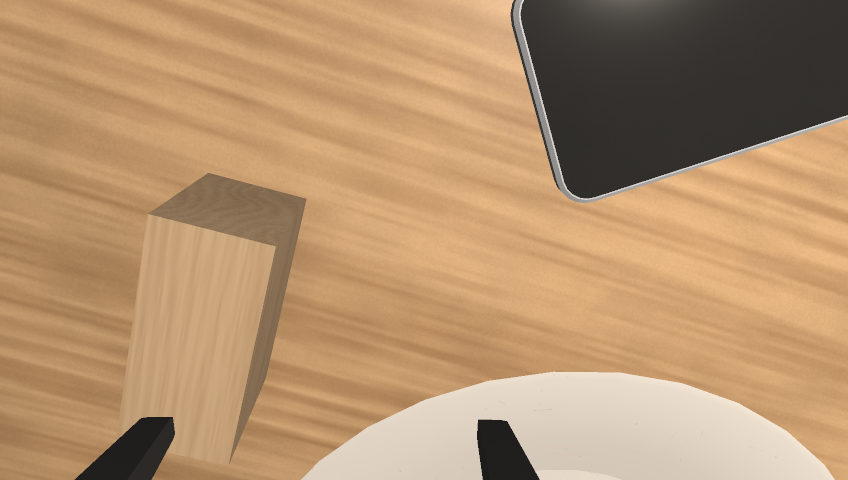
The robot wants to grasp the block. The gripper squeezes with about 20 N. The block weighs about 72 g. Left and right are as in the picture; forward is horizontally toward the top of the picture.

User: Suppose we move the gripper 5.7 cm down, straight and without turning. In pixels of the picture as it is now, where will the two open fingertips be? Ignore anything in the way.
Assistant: [245, 308] and [458, 311]

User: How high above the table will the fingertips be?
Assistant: 3.3 cm

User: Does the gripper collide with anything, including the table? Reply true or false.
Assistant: true

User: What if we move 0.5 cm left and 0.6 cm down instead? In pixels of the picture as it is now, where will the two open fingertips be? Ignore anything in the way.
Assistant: [161, 408] and [452, 411]

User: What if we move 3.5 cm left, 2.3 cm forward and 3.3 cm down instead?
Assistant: [73, 269] and [331, 272]

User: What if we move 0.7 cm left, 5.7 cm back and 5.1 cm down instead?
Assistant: [235, 476] and [434, 477]

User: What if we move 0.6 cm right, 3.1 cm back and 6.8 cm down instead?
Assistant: [279, 377] and [470, 379]

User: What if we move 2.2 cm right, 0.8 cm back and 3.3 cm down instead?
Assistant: [306, 372] and [544, 375]

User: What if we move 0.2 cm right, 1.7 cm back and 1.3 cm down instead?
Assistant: [212, 450] and [477, 452]

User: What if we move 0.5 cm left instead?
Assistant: [149, 425] and [453, 428]
